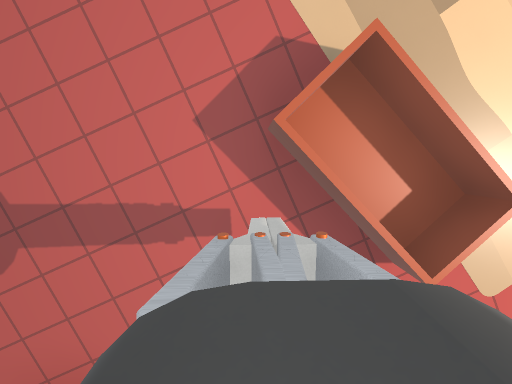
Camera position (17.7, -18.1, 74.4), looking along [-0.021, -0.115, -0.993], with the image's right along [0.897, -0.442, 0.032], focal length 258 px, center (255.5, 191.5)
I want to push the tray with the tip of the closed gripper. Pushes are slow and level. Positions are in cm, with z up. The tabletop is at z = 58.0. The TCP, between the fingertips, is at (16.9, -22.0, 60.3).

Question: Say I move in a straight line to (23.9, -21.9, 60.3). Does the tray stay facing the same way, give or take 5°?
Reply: Yes.
